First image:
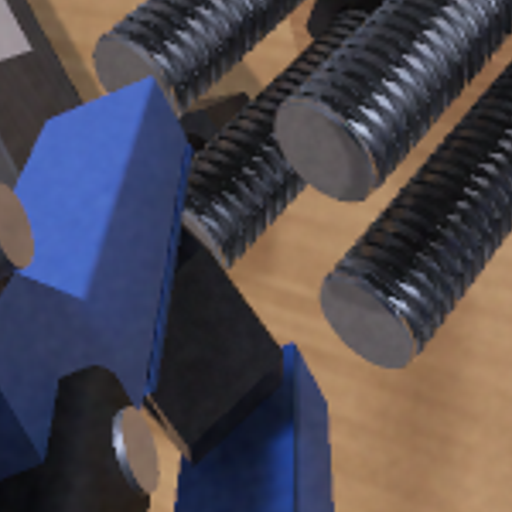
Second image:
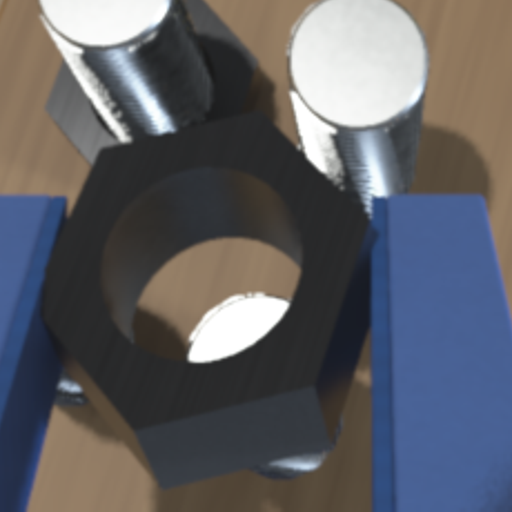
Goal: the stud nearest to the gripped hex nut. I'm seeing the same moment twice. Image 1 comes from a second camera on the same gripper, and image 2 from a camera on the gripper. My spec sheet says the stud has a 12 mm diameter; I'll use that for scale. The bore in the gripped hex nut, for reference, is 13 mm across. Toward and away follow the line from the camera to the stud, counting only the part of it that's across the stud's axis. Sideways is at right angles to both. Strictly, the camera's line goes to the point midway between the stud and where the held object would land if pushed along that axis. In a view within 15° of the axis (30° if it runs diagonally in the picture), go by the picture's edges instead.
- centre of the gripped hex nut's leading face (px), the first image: [210, 280]
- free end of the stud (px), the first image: [321, 154]
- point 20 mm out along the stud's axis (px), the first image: [179, 306]
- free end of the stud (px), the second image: [259, 374]
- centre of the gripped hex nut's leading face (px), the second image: [224, 328]
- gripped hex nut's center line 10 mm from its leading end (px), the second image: [201, 261]
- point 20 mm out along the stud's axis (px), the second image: [243, 349]
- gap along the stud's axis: 15 mm
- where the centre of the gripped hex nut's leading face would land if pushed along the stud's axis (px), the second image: [238, 349]
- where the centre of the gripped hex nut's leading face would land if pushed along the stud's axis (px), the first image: [315, 167]
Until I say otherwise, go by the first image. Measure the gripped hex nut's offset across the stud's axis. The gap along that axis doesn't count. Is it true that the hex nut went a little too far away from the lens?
Yes
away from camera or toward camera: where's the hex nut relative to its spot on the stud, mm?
away from camera, 2 mm
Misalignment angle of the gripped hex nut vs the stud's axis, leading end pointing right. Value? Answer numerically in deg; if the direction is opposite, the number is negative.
5
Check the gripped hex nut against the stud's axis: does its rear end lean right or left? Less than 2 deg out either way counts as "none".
left
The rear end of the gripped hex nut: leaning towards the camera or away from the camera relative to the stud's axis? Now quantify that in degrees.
away, 18 deg
